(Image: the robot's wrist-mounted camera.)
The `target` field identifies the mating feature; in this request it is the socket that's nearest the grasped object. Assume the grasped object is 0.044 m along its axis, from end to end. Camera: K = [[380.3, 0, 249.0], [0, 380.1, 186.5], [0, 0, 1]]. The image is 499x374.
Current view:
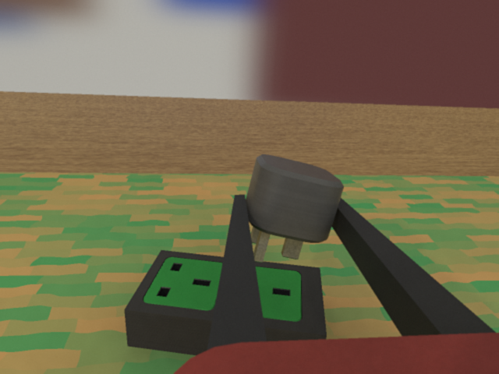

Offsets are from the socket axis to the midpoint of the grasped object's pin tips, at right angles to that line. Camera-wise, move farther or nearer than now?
Farther
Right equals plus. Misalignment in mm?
2.0 mm
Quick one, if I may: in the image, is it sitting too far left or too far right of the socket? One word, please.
right
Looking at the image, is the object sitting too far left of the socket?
No
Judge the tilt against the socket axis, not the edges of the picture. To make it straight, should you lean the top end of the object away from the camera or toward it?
toward
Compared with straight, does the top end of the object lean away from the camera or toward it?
away
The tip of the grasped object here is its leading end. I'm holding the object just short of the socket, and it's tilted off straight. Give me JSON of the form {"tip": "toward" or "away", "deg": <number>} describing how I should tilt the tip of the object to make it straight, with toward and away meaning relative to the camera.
{"tip": "away", "deg": 11}
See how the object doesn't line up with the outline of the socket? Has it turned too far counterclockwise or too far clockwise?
counterclockwise
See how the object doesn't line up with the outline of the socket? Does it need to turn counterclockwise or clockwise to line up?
clockwise
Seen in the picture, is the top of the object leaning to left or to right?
right
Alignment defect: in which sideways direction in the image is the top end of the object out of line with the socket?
Right
